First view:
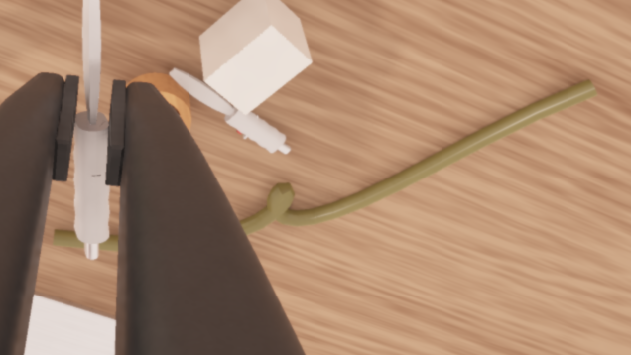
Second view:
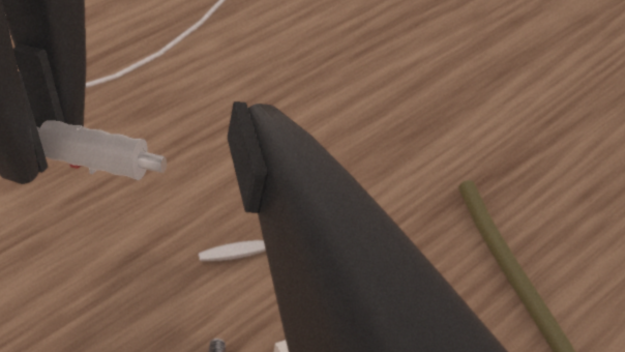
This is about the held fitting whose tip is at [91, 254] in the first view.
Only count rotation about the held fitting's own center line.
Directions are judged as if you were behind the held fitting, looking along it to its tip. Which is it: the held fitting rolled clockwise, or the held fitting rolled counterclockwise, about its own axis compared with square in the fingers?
Counterclockwise

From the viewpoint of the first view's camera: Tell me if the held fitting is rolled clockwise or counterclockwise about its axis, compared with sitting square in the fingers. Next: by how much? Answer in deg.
14° counterclockwise

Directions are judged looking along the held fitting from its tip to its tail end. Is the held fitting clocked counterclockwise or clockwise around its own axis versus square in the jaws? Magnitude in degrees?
14° clockwise
